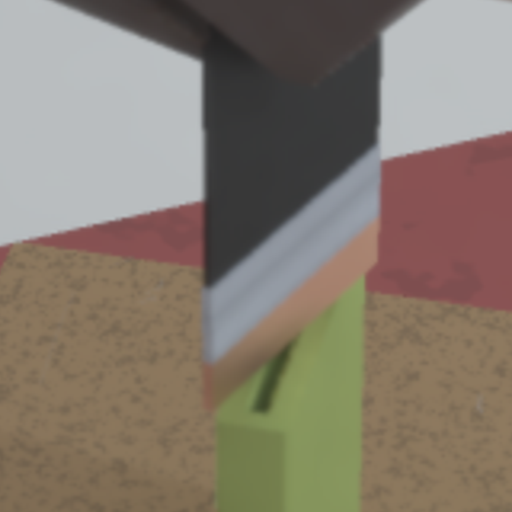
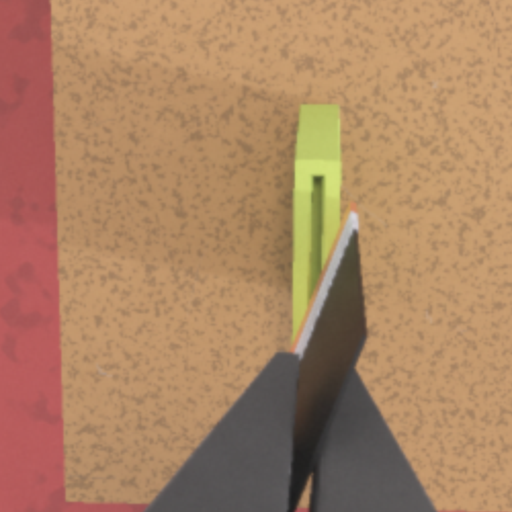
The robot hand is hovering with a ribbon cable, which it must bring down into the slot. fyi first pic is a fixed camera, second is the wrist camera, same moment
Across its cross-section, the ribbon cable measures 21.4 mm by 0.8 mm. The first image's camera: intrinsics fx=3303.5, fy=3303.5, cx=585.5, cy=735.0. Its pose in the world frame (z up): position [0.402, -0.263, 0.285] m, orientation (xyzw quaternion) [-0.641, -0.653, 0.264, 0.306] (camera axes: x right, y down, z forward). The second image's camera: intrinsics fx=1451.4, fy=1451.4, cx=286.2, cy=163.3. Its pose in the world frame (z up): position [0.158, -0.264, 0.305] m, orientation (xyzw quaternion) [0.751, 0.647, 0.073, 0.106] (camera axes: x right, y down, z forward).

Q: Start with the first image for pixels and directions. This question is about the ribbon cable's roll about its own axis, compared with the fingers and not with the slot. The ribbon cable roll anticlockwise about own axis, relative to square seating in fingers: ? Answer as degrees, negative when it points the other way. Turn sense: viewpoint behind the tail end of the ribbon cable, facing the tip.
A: -13
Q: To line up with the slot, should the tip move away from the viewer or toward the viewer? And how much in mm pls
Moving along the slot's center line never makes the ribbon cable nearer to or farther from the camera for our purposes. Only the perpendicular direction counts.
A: away, 2 mm
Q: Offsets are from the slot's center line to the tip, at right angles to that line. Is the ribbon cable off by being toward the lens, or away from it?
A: Toward the lens, 2 mm.
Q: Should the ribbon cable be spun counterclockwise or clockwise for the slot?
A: Counterclockwise
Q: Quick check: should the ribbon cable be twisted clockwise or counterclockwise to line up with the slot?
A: counterclockwise
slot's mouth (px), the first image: [293, 318]
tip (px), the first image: [292, 333]
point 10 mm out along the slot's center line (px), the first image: [293, 198]
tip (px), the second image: [319, 286]
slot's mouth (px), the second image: [315, 270]
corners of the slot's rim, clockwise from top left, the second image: [312, 176], [323, 177], [319, 360], [308, 360]
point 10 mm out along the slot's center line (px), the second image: [315, 300]
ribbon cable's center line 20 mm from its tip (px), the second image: [319, 354]
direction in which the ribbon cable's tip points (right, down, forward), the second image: [0.02, -0.26, 0.97]
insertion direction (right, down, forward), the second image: [0.03, -0.25, 0.97]
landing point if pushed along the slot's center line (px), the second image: [319, 286]
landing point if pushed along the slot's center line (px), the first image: [292, 335]
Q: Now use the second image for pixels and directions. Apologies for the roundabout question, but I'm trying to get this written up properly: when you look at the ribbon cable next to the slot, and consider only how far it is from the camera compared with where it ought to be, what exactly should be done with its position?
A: Move it closer to the camera
